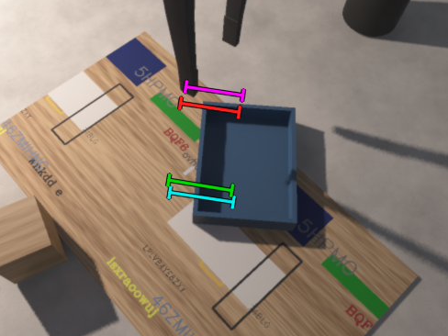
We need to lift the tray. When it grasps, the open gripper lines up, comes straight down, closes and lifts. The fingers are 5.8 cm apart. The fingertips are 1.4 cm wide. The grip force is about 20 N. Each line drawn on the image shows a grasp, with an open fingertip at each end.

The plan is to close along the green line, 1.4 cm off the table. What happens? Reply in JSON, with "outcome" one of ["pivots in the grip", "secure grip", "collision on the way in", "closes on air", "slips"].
{"outcome": "secure grip"}
